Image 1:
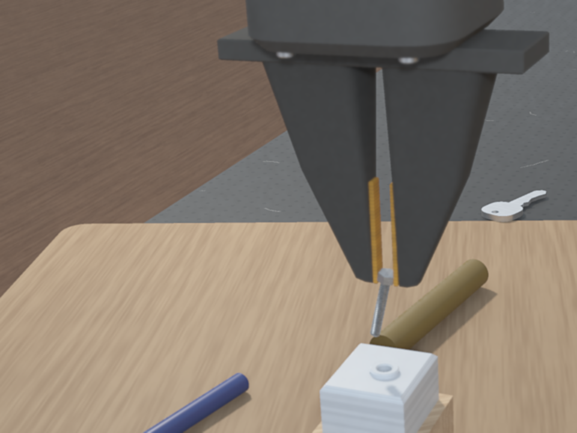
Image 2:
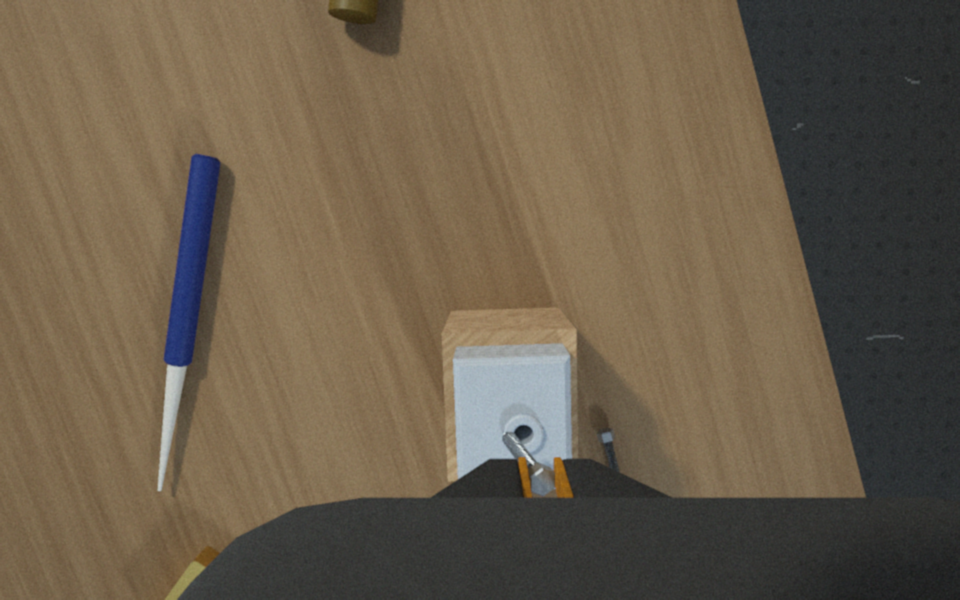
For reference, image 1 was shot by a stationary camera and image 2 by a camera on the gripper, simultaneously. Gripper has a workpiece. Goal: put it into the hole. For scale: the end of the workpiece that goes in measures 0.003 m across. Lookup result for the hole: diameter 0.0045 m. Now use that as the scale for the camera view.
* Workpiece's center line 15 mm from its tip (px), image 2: (531,467)
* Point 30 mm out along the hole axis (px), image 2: (533,490)
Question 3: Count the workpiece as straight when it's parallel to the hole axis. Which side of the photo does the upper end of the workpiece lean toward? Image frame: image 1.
The right.
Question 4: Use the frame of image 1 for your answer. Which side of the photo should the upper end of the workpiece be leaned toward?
The left.
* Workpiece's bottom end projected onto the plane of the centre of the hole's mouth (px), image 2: (507,424)
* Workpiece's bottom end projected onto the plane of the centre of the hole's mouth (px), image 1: (376,362)
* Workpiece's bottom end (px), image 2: (508,437)
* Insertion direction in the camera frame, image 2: [0.00, -0.13, 0.99]
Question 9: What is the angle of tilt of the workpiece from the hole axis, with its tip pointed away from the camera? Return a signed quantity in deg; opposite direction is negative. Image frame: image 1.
8
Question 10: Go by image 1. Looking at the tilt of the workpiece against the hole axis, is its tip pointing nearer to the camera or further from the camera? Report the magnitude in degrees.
8° further
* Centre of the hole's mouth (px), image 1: (384,367)
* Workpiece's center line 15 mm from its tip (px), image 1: (383,291)
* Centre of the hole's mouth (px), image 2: (523,435)
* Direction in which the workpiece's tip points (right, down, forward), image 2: [-0.25, -0.17, 0.95]
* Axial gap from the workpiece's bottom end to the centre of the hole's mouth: 9.3 mm
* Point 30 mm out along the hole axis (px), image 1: (380,274)
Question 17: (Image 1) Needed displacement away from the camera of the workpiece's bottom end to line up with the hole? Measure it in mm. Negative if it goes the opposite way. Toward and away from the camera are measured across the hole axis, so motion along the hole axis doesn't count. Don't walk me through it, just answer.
-3.8
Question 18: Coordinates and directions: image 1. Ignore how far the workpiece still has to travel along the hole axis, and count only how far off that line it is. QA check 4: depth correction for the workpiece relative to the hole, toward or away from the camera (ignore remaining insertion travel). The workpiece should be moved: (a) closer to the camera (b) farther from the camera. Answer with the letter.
a
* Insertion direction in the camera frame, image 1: [0.07, 0.93, 0.35]
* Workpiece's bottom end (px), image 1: (374,334)
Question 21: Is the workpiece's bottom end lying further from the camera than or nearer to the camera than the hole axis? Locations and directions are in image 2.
Nearer
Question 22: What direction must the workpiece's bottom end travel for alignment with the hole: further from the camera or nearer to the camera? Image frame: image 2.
Further
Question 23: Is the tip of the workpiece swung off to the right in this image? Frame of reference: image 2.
No.
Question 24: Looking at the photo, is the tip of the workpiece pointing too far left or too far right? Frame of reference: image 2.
It's pointing too far left.
